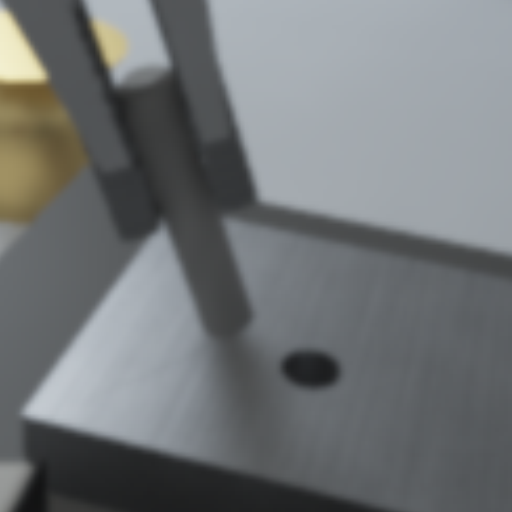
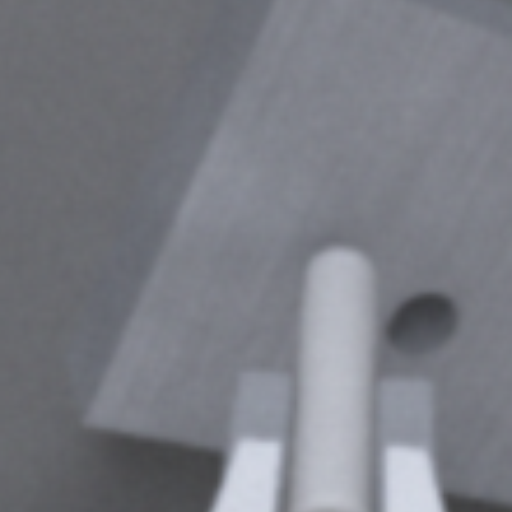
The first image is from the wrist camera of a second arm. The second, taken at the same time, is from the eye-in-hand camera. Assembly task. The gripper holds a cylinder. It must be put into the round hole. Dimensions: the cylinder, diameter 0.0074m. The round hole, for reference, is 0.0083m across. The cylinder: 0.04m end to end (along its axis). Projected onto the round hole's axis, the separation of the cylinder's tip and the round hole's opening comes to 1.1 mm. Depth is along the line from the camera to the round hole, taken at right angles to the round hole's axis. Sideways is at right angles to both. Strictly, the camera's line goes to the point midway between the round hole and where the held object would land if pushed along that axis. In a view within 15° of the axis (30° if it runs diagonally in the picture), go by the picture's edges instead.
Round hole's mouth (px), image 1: [311, 368]
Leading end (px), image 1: [229, 324]
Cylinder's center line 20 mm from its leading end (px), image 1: [189, 209]
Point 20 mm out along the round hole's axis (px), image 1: [327, 245]
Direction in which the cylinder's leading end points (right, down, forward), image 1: [0.23, 0.83, 0.51]
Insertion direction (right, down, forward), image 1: [-0.09, 0.87, 0.49]
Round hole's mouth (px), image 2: [423, 324]
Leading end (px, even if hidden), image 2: [340, 274]
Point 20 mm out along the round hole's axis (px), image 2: [490, 436]
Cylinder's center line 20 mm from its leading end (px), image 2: [335, 390]
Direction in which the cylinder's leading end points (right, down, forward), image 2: [0.02, -0.61, 0.79]
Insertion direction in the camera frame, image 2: [-0.30, -0.61, 0.74]
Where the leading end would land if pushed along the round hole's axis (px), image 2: [337, 269]
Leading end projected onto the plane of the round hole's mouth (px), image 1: [229, 330]
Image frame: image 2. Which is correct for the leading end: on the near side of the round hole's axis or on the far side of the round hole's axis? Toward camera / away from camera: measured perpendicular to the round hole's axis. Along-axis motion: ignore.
Near side
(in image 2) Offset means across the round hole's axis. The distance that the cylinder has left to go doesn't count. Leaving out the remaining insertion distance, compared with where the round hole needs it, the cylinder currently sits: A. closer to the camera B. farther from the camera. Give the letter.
A
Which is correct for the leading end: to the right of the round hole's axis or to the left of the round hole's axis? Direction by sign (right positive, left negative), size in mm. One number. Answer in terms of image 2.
-4.9
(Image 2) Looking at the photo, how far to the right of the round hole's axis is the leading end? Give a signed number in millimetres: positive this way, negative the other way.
-4.9
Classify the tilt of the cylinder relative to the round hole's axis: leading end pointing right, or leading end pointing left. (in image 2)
Right
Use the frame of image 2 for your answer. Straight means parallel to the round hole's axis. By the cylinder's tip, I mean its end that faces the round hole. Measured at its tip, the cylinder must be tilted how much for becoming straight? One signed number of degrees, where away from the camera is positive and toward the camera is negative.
-10°
